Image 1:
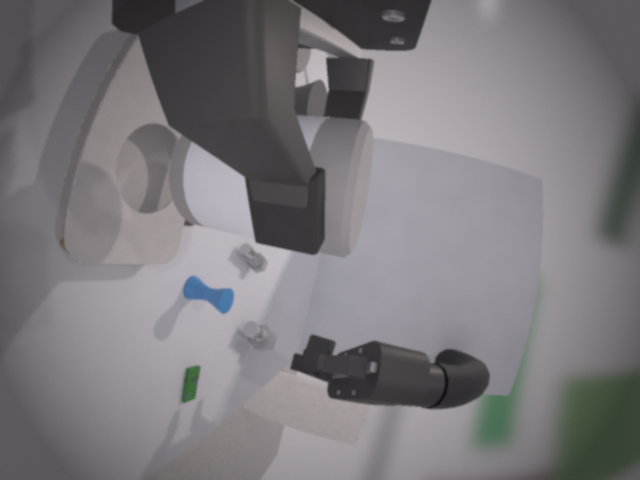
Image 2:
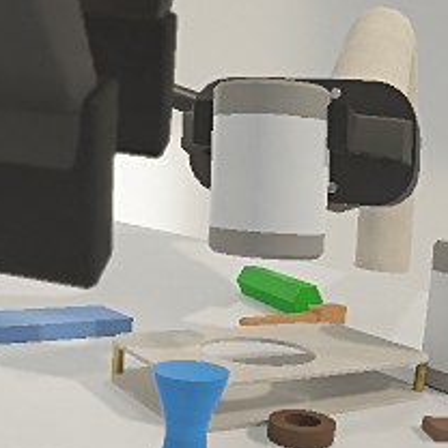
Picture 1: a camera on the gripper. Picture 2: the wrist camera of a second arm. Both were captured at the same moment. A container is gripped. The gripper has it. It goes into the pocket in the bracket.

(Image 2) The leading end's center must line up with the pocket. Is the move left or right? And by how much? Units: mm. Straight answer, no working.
0.2 mm right
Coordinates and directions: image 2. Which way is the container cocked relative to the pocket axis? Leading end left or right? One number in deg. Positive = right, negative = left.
0
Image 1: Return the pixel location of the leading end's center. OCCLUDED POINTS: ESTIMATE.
[206, 171]
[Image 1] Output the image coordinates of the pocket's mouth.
[153, 168]
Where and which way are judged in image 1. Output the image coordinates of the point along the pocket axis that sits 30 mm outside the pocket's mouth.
[191, 170]
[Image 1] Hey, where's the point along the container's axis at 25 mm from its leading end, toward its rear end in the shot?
[254, 176]
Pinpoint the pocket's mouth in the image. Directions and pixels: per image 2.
[258, 350]
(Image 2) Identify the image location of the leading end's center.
[265, 253]
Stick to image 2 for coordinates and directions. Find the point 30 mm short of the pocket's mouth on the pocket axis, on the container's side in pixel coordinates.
[264, 277]
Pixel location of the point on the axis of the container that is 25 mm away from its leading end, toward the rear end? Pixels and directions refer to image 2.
[269, 190]
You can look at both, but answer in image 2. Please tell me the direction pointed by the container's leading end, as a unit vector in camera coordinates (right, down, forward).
[-0.03, 0.98, 0.19]
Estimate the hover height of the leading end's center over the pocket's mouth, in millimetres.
39.6
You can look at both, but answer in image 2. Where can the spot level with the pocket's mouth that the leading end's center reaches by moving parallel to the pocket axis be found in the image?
[257, 350]
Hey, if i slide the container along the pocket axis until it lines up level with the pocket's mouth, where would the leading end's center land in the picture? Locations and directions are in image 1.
[153, 168]
